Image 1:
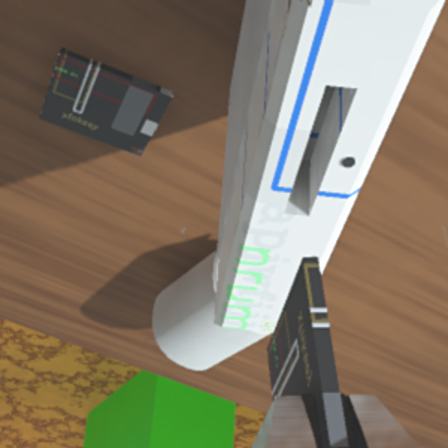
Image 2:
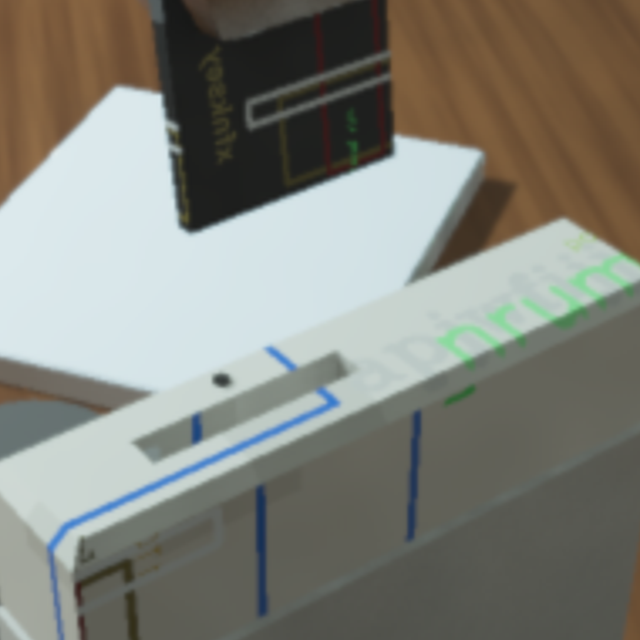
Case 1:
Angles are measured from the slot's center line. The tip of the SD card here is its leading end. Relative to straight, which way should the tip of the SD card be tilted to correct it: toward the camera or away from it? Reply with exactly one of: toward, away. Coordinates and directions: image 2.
away

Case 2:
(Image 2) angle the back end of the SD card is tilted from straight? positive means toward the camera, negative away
-7°

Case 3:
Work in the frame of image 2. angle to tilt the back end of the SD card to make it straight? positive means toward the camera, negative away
+7°

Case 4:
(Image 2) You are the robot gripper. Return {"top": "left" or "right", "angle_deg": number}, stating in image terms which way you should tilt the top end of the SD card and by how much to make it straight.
{"top": "right", "angle_deg": 4}

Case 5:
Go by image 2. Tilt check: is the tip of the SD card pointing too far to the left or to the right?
right

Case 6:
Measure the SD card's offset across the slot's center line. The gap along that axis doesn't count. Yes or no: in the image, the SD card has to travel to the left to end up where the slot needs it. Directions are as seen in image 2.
Yes

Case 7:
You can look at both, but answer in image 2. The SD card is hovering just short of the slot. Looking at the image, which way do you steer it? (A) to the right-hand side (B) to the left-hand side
B

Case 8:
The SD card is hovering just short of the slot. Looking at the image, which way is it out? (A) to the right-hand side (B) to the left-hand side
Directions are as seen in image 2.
A
